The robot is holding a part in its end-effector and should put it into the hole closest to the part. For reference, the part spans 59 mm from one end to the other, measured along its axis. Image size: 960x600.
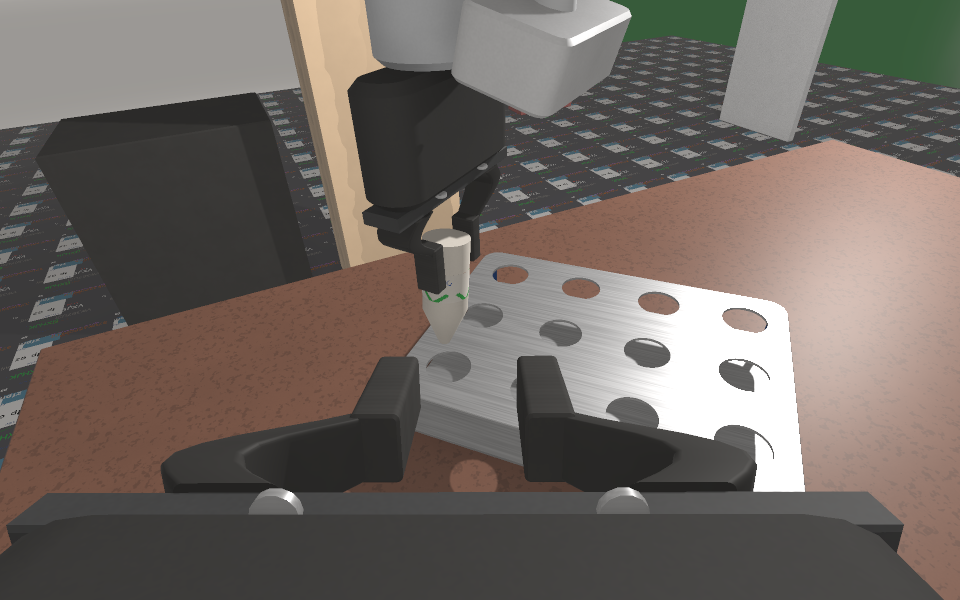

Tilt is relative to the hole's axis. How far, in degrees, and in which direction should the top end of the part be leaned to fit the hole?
6° to the left

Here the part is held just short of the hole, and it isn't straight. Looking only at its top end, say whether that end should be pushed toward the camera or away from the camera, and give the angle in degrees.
Toward the camera, 6°

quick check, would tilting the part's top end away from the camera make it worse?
yes

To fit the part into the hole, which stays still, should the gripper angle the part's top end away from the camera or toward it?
Angle the top end 6 degrees toward the camera.

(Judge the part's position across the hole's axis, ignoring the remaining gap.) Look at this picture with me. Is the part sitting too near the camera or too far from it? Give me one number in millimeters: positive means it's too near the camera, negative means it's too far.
-1.9 mm

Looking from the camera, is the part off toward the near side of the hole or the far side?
Far side
